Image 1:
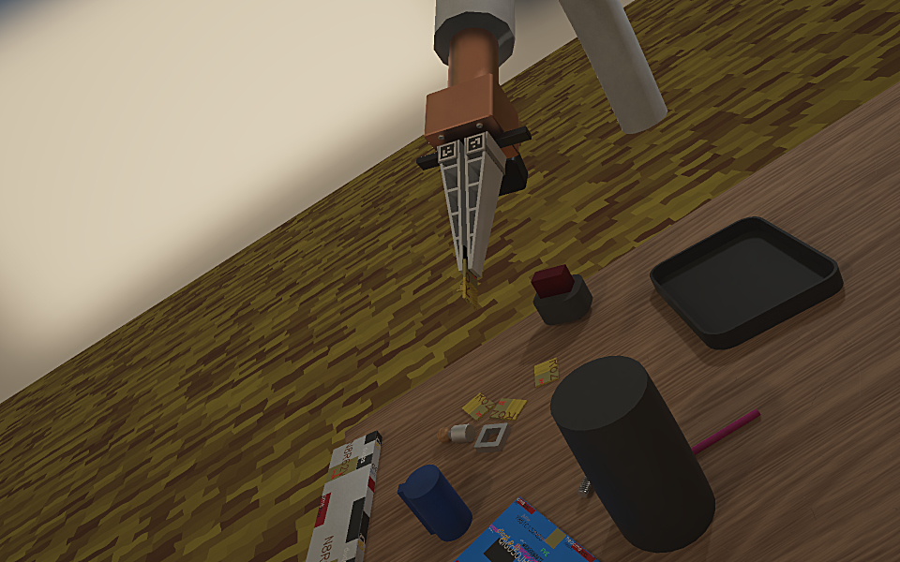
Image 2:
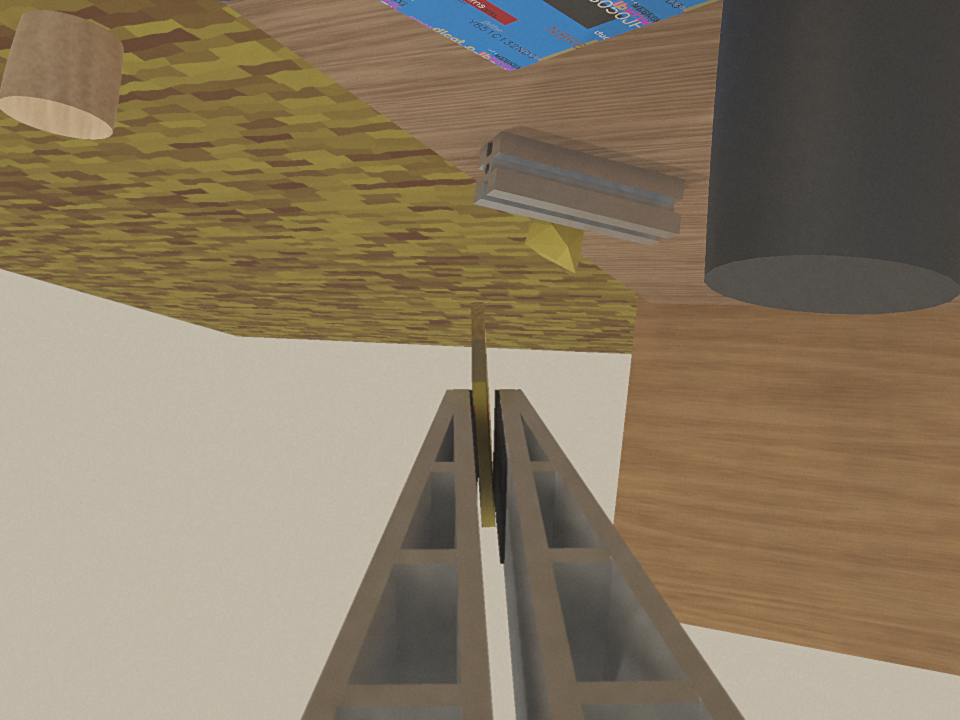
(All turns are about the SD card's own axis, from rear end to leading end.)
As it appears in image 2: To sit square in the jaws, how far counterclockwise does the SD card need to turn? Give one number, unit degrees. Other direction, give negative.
-4.1
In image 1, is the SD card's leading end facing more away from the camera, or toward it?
toward
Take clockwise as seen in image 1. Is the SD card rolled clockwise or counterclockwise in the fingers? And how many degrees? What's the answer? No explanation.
clockwise, 4.1 deg
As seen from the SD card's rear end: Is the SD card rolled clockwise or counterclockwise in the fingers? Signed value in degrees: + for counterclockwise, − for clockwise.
+4.1
